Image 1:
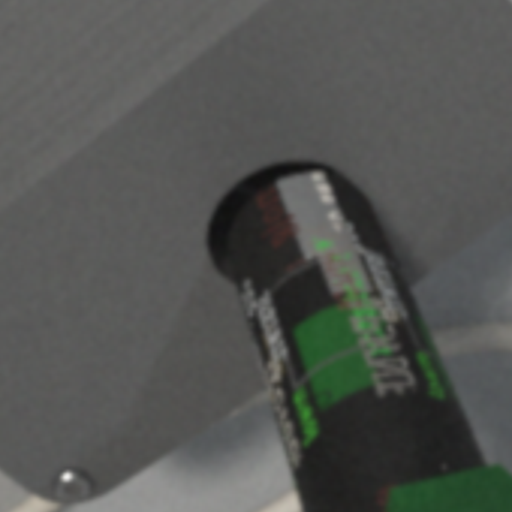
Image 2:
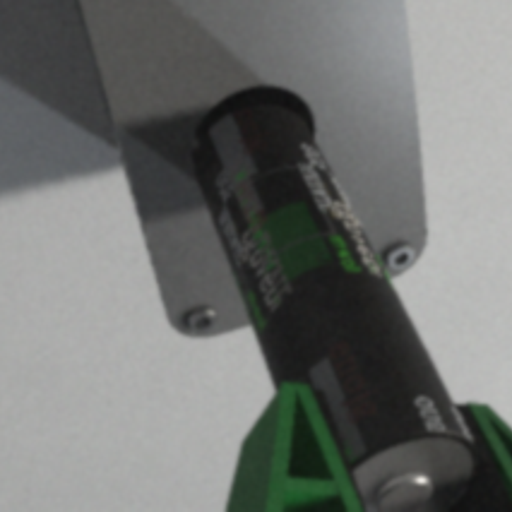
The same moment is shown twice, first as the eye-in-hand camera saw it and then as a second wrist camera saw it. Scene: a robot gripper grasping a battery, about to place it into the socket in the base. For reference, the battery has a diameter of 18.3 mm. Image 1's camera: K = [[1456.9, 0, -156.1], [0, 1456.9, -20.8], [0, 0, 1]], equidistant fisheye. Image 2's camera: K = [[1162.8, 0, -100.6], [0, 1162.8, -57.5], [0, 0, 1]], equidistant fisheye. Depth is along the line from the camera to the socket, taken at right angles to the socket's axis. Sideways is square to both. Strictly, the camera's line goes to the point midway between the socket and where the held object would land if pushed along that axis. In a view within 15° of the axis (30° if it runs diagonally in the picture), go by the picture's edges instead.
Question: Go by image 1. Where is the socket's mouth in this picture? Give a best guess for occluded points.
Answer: [286, 228]
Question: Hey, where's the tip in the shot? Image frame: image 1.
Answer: [301, 235]
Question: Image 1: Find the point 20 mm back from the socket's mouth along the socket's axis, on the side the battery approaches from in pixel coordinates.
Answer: [325, 336]
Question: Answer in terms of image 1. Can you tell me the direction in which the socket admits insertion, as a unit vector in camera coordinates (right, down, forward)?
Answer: [0.03, -0.44, 0.90]
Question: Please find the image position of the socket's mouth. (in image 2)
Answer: [254, 141]
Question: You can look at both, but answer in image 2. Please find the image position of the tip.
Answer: [253, 155]
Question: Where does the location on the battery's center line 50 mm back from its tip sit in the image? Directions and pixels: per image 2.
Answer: [360, 394]
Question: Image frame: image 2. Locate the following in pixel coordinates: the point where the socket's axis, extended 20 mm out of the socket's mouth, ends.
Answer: [292, 222]
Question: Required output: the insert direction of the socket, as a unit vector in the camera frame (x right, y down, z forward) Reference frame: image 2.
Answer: [-0.01, -0.40, 0.92]
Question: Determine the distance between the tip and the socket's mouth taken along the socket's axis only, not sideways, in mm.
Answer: 1.7 mm
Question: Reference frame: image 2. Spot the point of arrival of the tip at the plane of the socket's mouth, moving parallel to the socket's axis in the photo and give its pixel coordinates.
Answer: [250, 149]
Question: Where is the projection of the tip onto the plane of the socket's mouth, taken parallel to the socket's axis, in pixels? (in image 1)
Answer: [297, 227]
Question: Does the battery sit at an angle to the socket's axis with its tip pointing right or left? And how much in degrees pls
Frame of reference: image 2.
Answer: 0 deg
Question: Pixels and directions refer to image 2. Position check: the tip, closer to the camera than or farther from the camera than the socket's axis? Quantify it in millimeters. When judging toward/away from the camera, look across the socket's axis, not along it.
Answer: Farther, 1.0 mm
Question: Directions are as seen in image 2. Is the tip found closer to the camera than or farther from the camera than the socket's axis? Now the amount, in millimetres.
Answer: Farther, 1.0 mm
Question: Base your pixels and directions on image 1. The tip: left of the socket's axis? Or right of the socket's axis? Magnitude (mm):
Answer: Right, 1.4 mm
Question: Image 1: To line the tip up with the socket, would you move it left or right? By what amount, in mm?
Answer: Left, 1.4 mm
